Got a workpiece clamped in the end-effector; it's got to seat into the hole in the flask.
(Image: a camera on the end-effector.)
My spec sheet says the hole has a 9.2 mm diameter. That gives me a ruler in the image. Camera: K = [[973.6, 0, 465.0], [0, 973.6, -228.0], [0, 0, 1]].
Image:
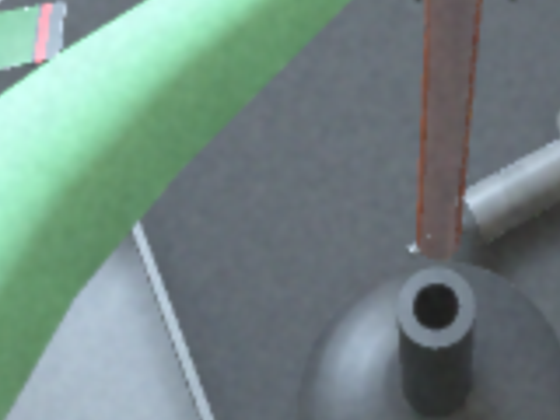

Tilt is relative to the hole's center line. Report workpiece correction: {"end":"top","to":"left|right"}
{"end":"top","to":"left"}

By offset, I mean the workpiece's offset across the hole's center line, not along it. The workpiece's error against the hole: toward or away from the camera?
Away
